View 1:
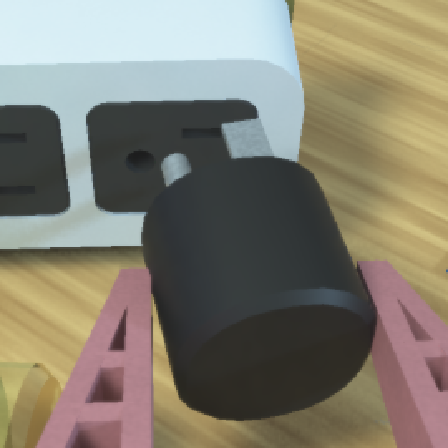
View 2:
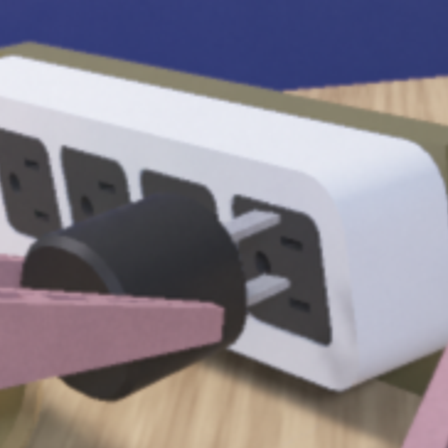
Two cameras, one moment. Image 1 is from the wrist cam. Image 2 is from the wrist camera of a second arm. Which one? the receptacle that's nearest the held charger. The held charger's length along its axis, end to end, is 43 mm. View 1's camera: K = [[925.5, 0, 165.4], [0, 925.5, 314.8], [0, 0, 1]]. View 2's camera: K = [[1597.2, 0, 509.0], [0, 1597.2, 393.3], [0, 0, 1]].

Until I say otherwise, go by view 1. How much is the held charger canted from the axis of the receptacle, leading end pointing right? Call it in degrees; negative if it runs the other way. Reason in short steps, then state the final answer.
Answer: Leading end at (208, 157)
30 mm back along its center line: (253, 293)
If it were straight, that would be at (219, 295)
The difference has a component of 34.7 px right
At about 6.77 px/mm, that's 34.7 / 6.77 = 5.1 mm
Its tail end leans asin(5.1 / 30) = 10° that way, so its leading end points left
=> -10
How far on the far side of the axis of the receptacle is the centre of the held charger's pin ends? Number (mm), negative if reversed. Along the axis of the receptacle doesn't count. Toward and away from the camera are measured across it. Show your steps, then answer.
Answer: View 1: leading end at (208, 157), receptacle at (172, 160)
View 2: leading end at (253, 244), receptacle at (280, 270)
Let g be the gap along the axis, d the offset away from view 1's camera, and s the offset to the right in view 1
s ≈ 6.3 mm
In view 1 it looks -0.4 mm out along the axis: 0.68 g + 0.74 d - 0.02 s = -0.4
In view 2 it looks -6.1 mm across the axis (down is positive): 0.95 d + 0.33 s = -6.1
Solving: g = 9.0 mm, d = -8.6 mm
=> -8.6
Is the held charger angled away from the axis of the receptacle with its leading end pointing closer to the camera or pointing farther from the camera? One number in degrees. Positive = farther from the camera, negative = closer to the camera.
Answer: -1
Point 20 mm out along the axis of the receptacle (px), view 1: (176, 242)
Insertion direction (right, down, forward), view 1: [-0.02, -0.79, 0.62]
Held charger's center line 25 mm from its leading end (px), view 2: (154, 287)
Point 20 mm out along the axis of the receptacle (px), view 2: (194, 299)
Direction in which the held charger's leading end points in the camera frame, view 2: [0.59, -0.37, 0.72]
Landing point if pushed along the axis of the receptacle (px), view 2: (292, 232)
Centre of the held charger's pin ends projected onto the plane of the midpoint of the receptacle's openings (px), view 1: (206, 121)
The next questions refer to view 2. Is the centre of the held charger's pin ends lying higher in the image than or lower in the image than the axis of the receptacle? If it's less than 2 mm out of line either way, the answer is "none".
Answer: Higher
